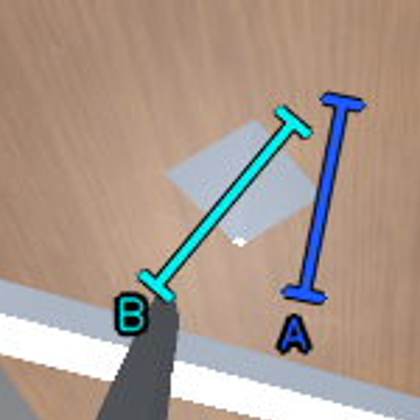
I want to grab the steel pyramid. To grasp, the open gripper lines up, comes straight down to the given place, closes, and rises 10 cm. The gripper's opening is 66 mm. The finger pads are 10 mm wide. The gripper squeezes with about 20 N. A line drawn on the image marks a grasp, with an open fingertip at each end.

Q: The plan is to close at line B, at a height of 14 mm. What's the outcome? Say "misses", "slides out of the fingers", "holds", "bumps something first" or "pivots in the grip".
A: slides out of the fingers
